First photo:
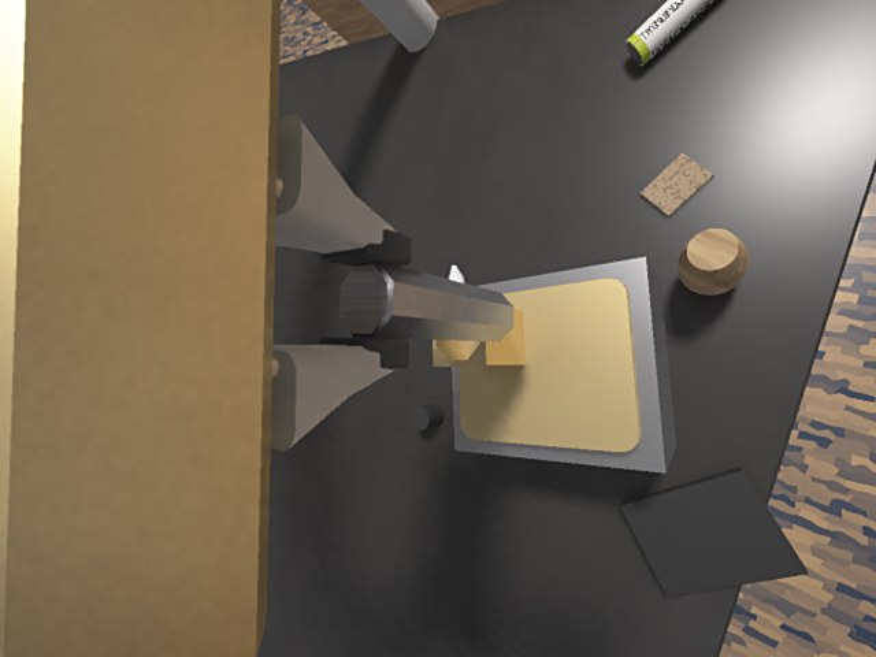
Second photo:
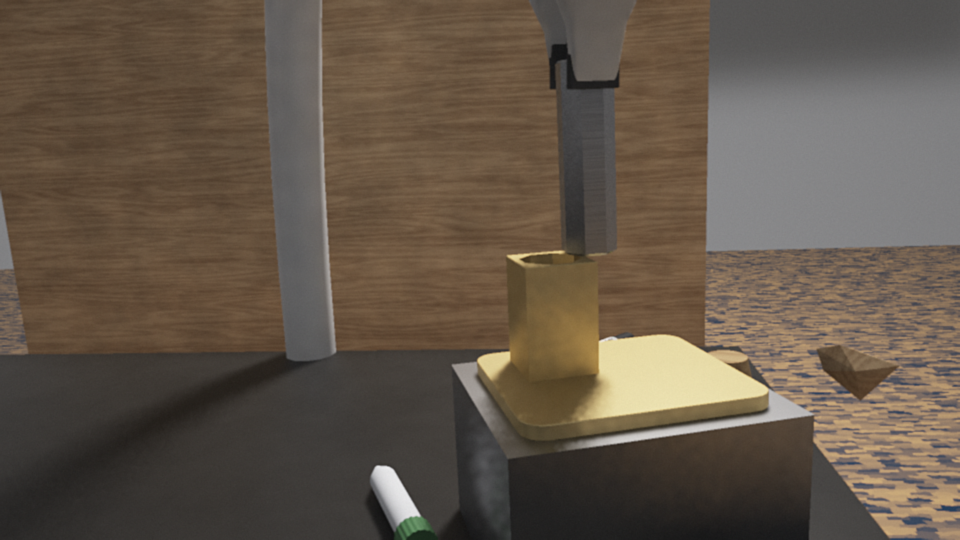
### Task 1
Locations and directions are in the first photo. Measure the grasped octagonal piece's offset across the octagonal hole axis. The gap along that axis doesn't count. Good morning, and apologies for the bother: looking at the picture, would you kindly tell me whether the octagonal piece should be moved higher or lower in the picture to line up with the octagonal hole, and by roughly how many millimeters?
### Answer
Lower, by 11.4 mm

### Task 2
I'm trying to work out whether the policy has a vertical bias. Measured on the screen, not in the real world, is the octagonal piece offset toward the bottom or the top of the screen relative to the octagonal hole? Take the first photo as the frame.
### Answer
Top

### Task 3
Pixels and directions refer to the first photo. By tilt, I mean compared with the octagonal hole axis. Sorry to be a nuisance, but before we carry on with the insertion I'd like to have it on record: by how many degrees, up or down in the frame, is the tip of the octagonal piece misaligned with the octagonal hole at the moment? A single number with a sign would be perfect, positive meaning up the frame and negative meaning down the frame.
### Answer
+2°

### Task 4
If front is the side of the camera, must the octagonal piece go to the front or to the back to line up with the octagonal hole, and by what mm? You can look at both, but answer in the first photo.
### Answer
To the back, 19.2 mm.

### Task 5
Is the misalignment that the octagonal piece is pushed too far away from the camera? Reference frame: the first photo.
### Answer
No

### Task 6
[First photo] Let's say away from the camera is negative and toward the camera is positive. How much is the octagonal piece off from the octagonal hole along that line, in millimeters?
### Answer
+19.2 mm
